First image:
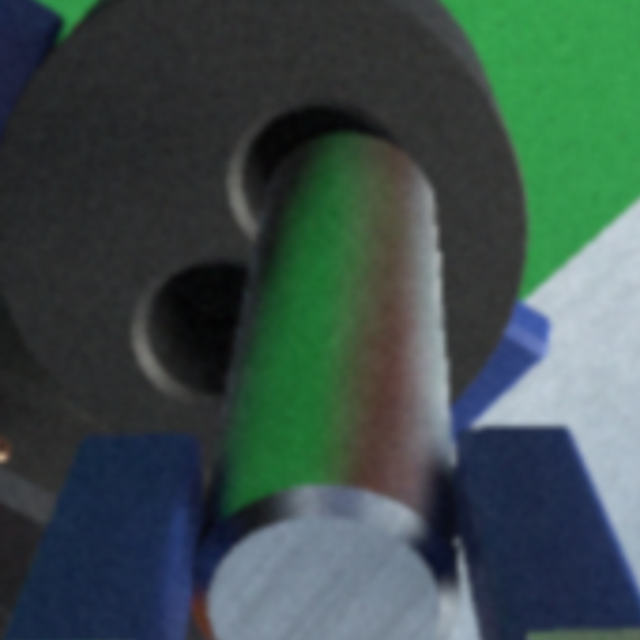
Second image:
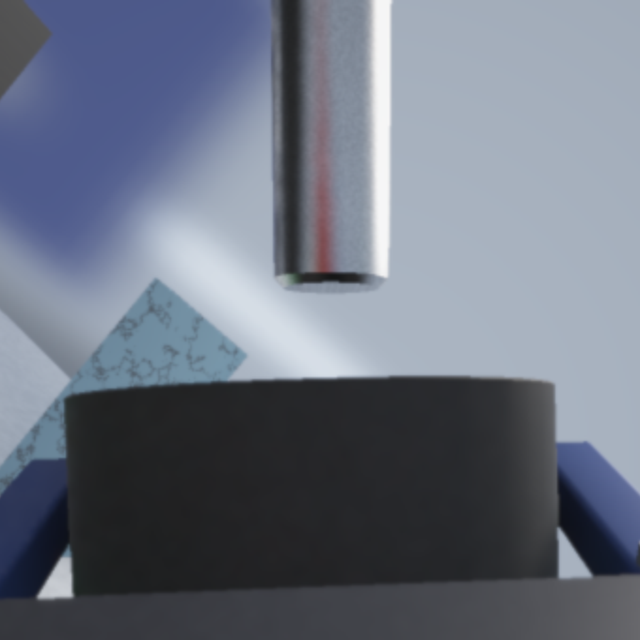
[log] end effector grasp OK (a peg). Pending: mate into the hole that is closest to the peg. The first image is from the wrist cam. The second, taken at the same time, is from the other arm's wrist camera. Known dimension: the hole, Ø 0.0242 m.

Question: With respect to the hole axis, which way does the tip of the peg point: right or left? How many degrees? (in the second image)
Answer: left, 2°

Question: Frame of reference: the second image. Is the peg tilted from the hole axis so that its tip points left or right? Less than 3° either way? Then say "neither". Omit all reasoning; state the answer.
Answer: neither

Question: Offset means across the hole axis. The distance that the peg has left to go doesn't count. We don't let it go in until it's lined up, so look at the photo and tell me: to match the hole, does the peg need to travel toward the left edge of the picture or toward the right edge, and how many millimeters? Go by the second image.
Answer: Toward the left edge, 2.0 mm

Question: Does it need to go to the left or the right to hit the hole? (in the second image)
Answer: left

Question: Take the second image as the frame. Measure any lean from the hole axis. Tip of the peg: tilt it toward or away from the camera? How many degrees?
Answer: Toward, 5°

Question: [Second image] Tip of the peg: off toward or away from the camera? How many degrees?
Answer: Away, 5°

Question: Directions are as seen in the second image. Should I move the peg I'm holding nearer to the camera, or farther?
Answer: I should move it nearer.
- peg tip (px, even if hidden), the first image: [348, 210]
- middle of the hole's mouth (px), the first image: [317, 184]
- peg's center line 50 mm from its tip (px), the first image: [337, 395]
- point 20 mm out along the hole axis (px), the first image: [314, 227]
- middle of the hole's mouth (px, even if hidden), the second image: [324, 396]
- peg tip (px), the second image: [330, 288]
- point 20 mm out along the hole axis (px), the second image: [321, 297]
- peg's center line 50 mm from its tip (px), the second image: [330, 35]
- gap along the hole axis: 2.29 cm
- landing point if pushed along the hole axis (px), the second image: [334, 397]
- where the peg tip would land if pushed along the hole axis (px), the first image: [348, 162]
